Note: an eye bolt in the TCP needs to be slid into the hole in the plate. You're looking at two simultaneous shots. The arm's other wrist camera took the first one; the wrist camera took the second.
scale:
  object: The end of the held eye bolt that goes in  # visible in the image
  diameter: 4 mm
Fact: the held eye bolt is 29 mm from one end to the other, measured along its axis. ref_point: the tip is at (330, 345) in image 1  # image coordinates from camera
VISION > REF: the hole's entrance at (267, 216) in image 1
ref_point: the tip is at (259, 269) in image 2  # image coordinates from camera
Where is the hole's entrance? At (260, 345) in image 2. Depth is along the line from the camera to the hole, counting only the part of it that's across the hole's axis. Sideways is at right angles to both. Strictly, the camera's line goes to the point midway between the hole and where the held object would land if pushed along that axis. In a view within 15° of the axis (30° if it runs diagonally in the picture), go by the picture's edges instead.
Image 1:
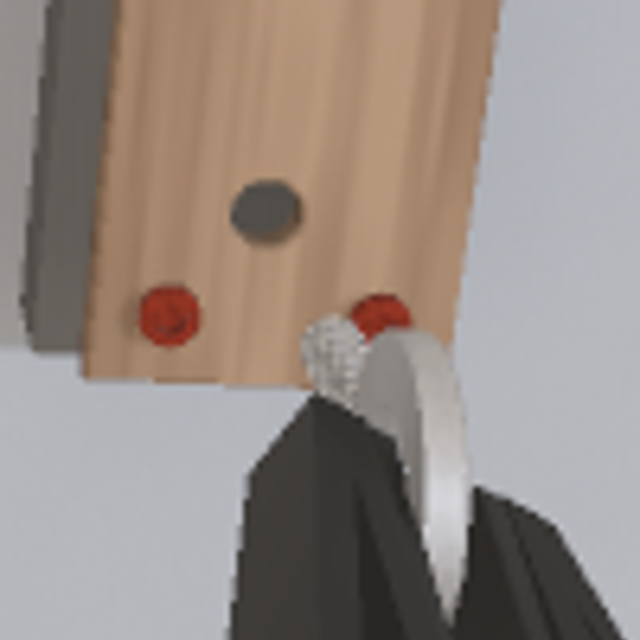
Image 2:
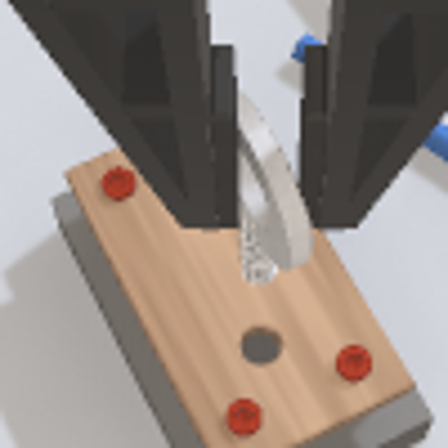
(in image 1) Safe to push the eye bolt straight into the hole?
Yes. It's lined up and straight, so push it straight in.
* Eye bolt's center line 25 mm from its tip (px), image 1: (424, 534)
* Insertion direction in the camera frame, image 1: [0.00, -0.33, 0.94]
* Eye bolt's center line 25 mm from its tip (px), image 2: (257, 153)
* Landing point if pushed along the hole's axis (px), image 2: (260, 345)
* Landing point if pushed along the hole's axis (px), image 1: (267, 216)
